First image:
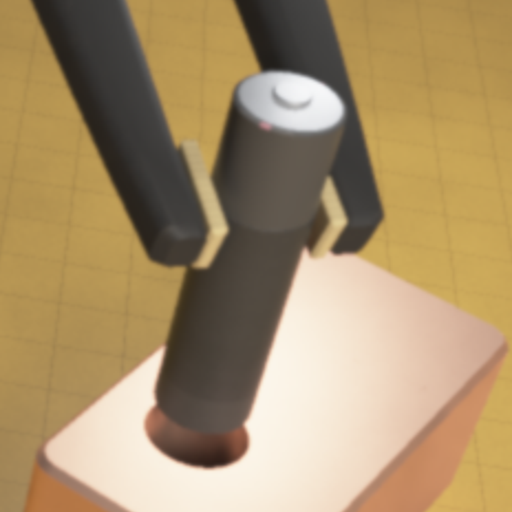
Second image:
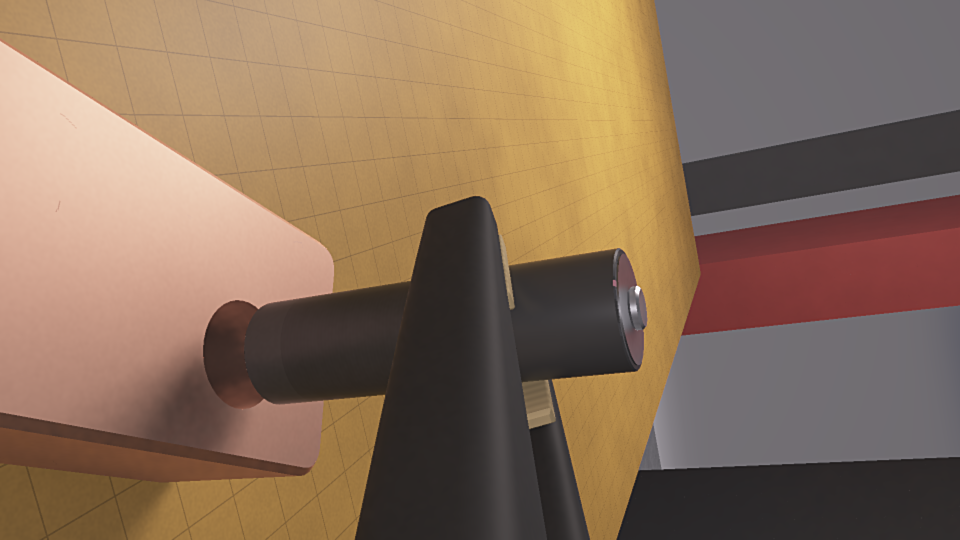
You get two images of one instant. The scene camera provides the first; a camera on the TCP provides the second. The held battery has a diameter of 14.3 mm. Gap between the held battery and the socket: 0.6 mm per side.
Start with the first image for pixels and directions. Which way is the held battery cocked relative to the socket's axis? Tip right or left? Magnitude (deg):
0 degrees
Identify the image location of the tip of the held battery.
x=202, y=401
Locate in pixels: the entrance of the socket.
x=196, y=432
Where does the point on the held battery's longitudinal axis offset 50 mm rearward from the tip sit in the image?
x=290, y=101
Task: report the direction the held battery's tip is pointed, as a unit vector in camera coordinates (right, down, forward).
[-0.09, 0.73, 0.68]
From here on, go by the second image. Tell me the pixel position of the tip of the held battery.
x=276, y=353
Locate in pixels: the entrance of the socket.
x=242, y=354
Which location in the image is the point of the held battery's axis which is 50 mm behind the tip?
x=631, y=308
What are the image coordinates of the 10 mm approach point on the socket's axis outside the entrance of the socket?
x=300, y=346
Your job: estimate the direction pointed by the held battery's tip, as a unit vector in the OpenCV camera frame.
[-0.92, 0.14, 0.37]
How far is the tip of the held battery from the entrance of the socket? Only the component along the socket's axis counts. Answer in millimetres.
5.8 mm
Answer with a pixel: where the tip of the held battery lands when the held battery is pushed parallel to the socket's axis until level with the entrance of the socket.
x=243, y=357
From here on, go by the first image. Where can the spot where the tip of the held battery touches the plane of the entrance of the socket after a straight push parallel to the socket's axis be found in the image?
x=193, y=431
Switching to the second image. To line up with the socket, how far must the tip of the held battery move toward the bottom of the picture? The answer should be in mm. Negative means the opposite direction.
-0.5
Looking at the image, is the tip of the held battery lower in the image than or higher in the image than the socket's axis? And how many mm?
Lower, 0.5 mm
